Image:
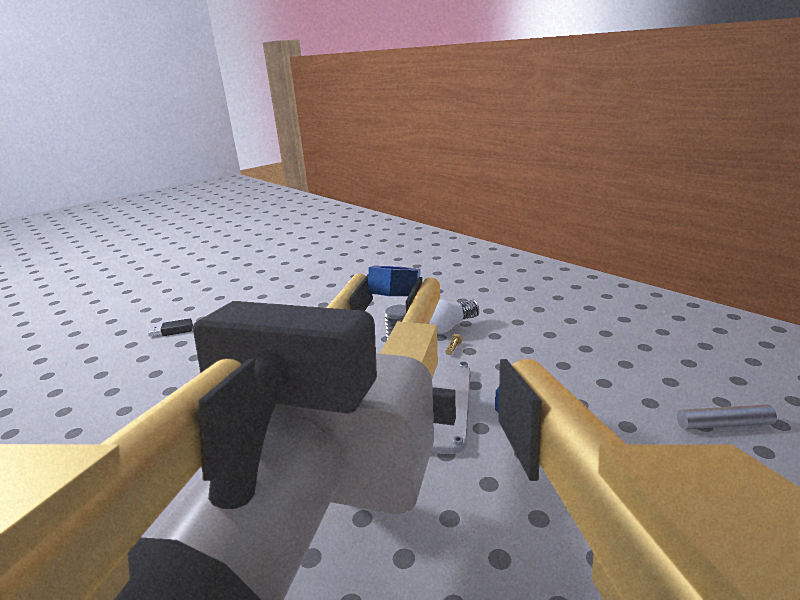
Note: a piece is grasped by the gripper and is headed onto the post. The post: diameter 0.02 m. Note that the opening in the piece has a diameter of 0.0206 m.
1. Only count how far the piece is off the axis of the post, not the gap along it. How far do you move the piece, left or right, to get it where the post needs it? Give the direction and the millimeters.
2 mm right

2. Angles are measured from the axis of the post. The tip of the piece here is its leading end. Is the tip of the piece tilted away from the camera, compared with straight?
No

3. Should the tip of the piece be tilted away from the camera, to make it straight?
Yes

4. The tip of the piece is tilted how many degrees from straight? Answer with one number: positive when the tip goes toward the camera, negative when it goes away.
+19°

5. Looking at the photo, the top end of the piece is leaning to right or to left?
right

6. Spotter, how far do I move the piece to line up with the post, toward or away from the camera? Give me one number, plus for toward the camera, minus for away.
-8 mm

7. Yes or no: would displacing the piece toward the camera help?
No
